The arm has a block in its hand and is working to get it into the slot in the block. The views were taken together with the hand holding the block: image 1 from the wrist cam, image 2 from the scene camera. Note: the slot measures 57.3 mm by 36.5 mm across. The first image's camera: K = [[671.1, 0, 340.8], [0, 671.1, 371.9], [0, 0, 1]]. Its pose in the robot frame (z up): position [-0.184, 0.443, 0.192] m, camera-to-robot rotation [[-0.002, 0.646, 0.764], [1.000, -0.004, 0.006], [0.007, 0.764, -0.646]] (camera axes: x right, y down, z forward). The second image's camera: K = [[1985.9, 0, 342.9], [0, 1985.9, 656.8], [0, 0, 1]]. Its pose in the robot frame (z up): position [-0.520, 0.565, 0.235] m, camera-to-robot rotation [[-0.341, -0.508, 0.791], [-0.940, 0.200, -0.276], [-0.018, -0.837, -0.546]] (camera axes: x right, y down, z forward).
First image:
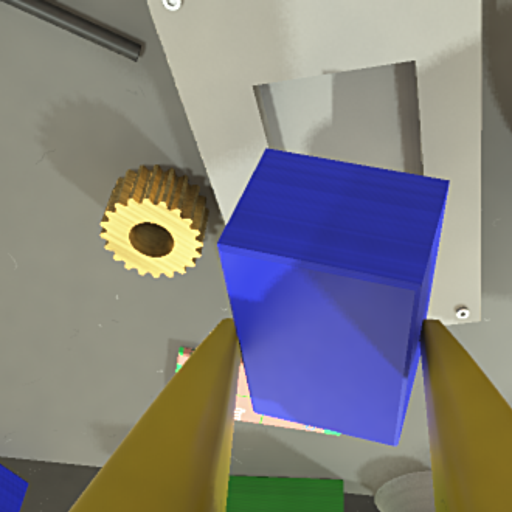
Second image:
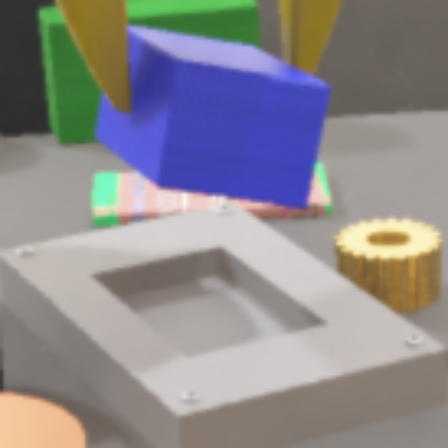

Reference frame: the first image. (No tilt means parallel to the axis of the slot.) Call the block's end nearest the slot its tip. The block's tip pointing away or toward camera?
toward

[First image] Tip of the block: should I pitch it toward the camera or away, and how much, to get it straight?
Away, 6°

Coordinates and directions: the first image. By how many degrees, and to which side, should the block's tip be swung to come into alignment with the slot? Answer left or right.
16 degrees, left

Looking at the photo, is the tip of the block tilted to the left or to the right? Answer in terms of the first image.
To the right.

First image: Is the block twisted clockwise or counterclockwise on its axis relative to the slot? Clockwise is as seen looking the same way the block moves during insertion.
Clockwise

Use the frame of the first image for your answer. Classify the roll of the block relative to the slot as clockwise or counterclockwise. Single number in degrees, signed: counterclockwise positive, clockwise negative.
-10

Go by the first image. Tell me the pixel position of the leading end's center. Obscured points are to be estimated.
[354, 264]

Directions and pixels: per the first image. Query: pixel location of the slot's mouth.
[351, 183]

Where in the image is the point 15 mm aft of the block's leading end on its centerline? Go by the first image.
[336, 315]

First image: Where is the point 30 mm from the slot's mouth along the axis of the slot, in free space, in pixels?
[353, 261]

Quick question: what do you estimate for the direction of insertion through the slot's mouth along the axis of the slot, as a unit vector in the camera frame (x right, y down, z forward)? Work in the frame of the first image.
[-0.01, -0.76, 0.65]

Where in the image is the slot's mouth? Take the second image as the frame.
[205, 298]

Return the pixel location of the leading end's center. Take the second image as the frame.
[197, 174]

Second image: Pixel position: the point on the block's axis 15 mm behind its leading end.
[208, 109]

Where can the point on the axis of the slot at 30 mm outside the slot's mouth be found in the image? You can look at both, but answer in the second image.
[198, 178]

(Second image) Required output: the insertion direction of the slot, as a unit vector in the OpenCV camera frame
[0.02, 0.84, 0.55]

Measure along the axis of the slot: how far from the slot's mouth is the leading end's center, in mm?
31.1 mm

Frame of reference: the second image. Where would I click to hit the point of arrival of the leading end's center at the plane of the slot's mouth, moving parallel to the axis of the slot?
[204, 299]

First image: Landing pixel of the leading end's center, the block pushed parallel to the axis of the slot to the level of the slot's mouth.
[352, 183]

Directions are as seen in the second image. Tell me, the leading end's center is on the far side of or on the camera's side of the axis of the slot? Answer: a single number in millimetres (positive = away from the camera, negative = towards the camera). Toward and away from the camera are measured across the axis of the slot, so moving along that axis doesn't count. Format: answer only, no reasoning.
-0.2
